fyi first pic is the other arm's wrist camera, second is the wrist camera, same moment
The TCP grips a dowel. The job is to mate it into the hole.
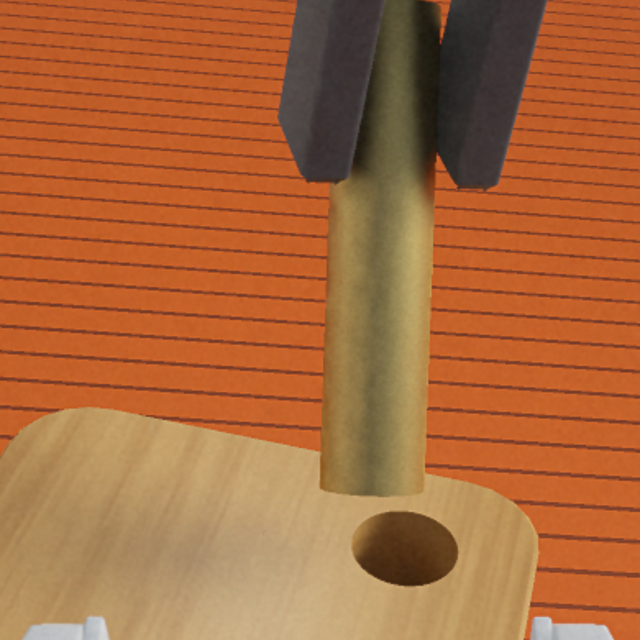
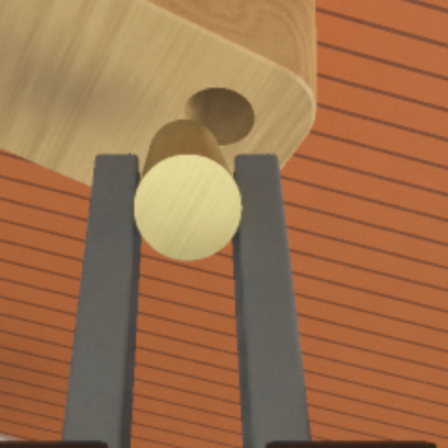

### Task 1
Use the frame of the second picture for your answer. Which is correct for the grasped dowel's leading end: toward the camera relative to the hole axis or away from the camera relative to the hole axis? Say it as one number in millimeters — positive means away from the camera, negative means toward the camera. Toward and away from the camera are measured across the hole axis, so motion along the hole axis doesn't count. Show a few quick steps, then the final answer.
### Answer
The second picture: tip at (183, 154), hole at (218, 117)
The first picture: tip at (371, 488), hole at (404, 547)
Let g be the gap along the axis, d the offset away from the second picture's camera, and s the offset to the right in the second picture
s ≈ -5.4 mm
In the second picture it looks 7.5 mm out along the axis: 0.6 g + 0.8 d + 0.02 s = 7.5
In the first picture it looks 6.5 mm out along the axis: 0.73 g - 0.67 d + 0.17 s = 6.5
Solving: g = 11.2 mm, d = 1.1 mm
Answer: +1.1

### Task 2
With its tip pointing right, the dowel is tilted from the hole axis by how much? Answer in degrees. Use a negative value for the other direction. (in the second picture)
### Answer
-2

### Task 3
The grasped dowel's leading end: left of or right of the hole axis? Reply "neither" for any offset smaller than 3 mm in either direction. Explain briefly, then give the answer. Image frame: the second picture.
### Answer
Tip at (183, 154), hole at (218, 117)
Gap along the axis ≈ 11.2 mm
Pushed straight in, it lands at (190, 117)
Its miss has a component of 28.4 px left
Scale that way ≈ 5.24 px/mm
Offset = 28.4 / 5.24 = 5.4 mm
Answer: Left

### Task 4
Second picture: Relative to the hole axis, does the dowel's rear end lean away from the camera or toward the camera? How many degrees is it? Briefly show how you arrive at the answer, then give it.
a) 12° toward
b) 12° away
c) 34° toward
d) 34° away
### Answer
If it were straight, the dowel would be seen about 40° from end-on
It's seen about 6° from end-on
Its rear end leans 40 - 6 = 34° toward the camera, so its tip points away from the camera
Answer: c
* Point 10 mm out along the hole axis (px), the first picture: (412, 488)
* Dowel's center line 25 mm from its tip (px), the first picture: (378, 283)
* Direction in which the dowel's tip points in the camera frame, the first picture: [-0.04, 1.00, 0.05]
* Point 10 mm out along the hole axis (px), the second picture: (214, 149)
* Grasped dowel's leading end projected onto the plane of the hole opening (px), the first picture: (363, 555)
